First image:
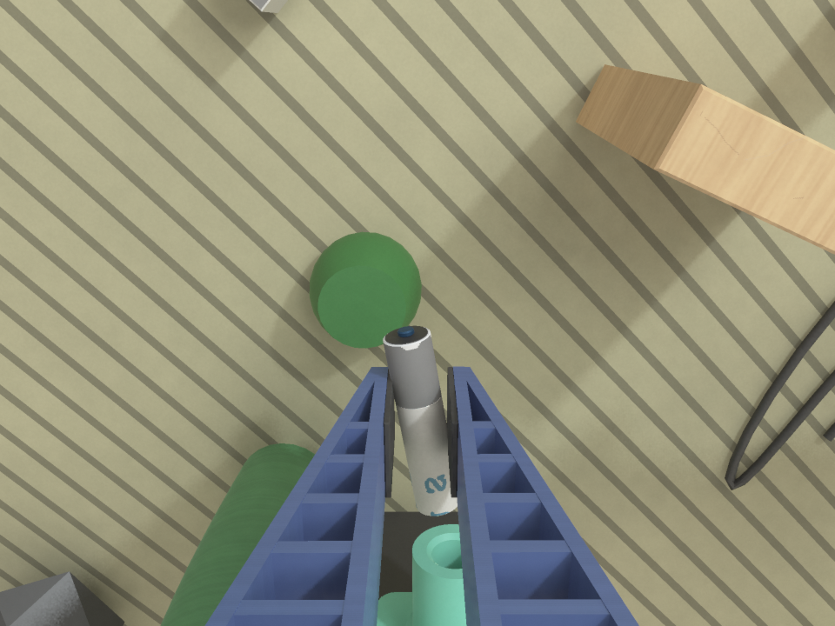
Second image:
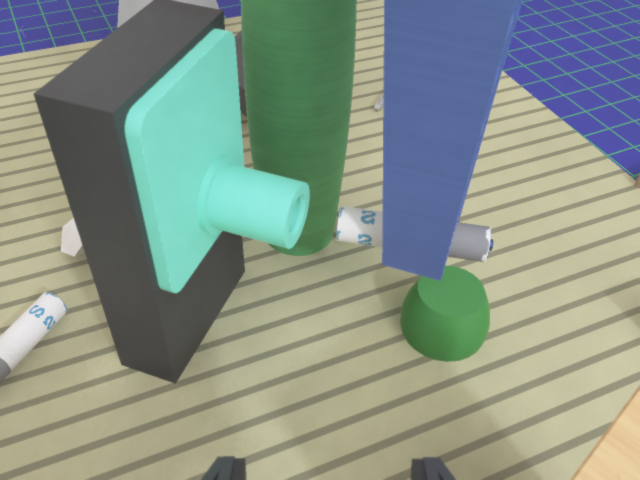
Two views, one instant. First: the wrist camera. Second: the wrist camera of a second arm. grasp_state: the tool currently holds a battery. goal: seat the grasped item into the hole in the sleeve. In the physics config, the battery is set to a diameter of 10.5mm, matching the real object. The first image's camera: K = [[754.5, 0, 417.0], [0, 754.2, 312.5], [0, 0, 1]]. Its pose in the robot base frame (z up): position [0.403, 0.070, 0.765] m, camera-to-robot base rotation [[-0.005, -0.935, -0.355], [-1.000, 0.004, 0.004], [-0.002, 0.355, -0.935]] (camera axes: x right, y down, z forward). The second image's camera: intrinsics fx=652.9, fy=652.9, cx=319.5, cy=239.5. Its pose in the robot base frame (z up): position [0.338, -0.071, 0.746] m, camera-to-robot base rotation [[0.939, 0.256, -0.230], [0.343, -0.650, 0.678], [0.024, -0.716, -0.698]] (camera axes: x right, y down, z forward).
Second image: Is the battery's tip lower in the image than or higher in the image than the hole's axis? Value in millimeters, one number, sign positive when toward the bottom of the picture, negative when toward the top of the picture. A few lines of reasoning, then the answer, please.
Leading end at [338, 223], hole at [297, 215]
Gap along the axis ≈ 11.6 mm
Pushed straight in, it lands at [302, 213]
Its miss has a component of 3.3 px toward the top of the picture
Scale that way ≈ 3.34 px/mm
Offset = 3.3 / 3.34 = 1.0 mm
Final answer: -1.0
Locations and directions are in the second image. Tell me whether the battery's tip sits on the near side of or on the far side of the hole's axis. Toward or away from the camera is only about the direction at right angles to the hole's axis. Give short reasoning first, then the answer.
The second image: leading end at [338, 223], hole at [297, 215]
The first image: leading end at [438, 503], hole at [454, 550]
Let g be the gap along the axis, d the offset away from the second image's camera, and s the offset downward in the second image
s ≈ -1.0 mm
In the second image it looks 12.4 mm out along the axis: 0.96 g + 0.27 d = 12.4
In the first image it looks -4.0 mm across the axis (right is positive): -0.75 d + 0.66 s = -4.0
Solving: g = 11.7 mm, d = 4.5 mm
Final answer: far side
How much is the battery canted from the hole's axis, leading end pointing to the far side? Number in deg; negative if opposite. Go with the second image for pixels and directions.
-7
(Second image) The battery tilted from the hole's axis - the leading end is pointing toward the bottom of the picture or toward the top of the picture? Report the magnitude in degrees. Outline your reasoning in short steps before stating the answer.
Leading end at [338, 223]
30 mm back along its center line: [439, 237]
If it were straight, that would be at [437, 249]
The difference has a component of 12.0 px toward the top of the picture
At about 3.45 px/mm, that's 12.0 / 3.45 = 3.5 mm
Its back end leans asin(3.5 / 30) = 7° that way, so its leading end points toward the bottom of the picture
Final answer: down, 7 deg
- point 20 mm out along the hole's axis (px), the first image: [455, 478]
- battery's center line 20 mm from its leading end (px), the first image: [424, 430]
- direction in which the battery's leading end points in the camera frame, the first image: [0.17, 0.92, 0.35]
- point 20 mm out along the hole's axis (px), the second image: [361, 232]
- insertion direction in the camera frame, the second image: [-0.94, -0.26, 0.23]
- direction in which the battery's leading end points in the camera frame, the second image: [-0.98, -0.14, 0.12]
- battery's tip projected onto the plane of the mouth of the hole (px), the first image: [438, 544]
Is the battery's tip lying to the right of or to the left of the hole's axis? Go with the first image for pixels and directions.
left
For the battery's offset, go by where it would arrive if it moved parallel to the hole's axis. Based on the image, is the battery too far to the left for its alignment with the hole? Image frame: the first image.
Yes
